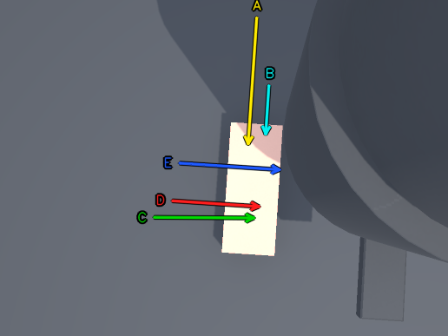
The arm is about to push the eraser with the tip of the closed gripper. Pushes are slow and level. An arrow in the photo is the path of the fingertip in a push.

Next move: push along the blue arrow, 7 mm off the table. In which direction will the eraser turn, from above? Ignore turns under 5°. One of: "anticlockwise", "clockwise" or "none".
clockwise
